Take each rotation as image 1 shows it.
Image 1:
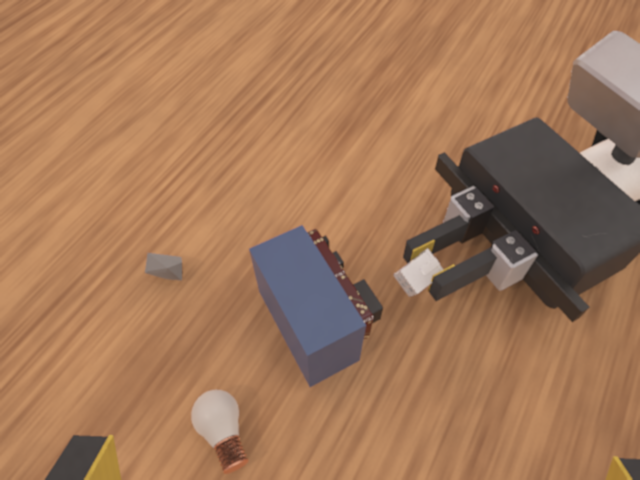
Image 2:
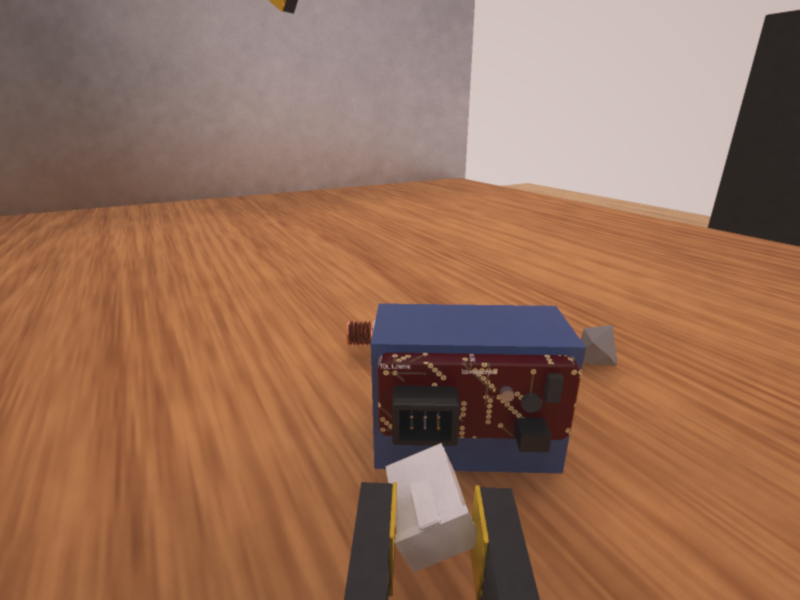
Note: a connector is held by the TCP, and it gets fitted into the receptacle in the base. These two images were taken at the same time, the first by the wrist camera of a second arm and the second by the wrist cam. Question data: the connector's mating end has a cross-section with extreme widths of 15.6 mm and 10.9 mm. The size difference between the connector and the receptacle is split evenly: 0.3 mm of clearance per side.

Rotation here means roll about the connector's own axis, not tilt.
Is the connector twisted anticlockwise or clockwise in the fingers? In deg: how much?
clockwise, 22.7°
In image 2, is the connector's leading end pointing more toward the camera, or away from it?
away
